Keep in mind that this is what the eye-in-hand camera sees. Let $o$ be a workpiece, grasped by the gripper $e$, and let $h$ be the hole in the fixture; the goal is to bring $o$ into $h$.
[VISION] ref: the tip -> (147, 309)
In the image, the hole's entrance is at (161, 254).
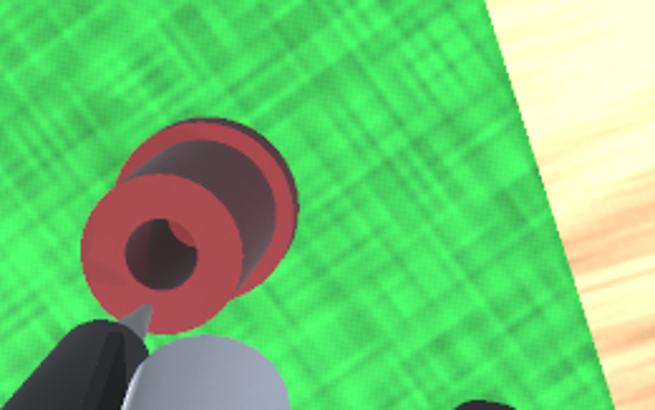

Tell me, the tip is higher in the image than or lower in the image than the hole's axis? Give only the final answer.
lower
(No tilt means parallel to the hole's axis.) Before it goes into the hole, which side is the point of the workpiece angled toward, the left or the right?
It's angled toward the left.
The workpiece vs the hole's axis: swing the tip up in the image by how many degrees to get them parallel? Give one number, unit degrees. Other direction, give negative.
0.0
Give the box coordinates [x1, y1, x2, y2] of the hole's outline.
[125, 218, 197, 290]
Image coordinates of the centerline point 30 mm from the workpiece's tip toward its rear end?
(84, 391)
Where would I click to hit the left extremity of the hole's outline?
(125, 254)
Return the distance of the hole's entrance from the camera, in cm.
22.6 cm
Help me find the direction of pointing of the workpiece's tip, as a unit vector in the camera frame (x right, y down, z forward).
[0.04, -0.13, 0.99]
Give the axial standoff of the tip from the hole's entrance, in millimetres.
6.9 mm
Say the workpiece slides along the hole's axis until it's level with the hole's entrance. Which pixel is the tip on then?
(161, 293)
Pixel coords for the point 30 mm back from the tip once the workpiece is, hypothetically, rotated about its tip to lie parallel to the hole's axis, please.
(72, 391)
